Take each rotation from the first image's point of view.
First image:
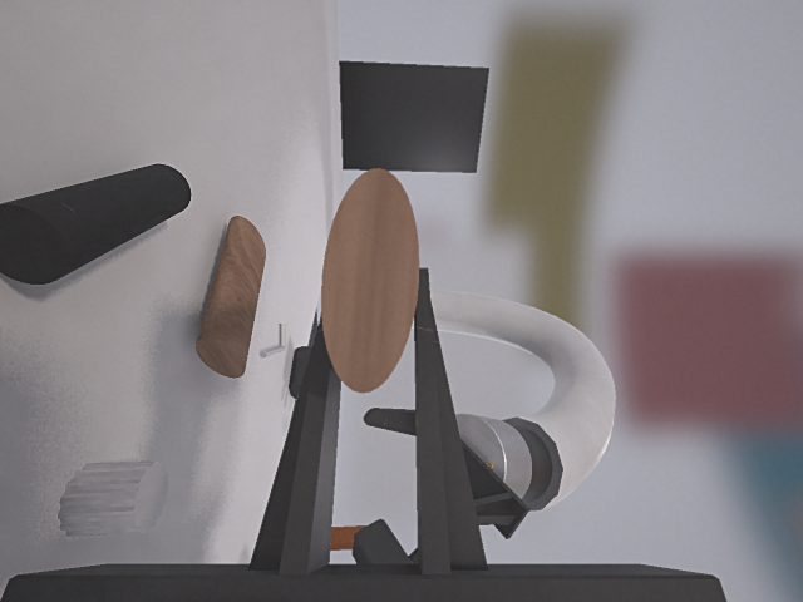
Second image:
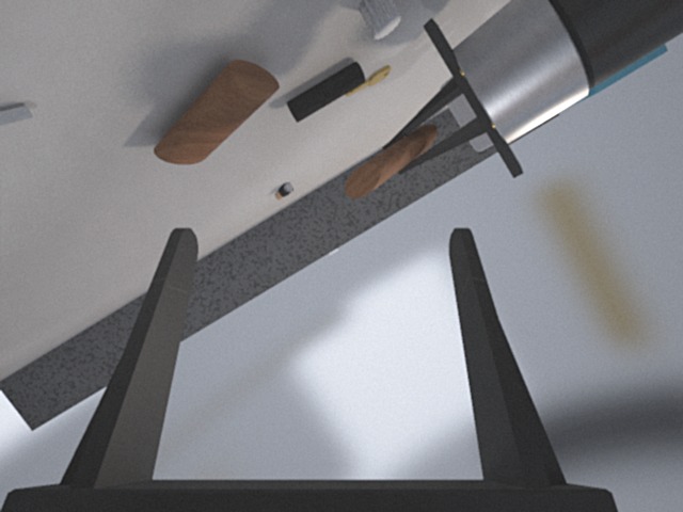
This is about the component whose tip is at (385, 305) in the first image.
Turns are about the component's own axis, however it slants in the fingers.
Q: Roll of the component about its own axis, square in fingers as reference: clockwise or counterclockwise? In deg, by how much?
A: Clockwise, 4 deg

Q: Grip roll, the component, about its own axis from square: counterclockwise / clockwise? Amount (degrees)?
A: Clockwise, 4 deg
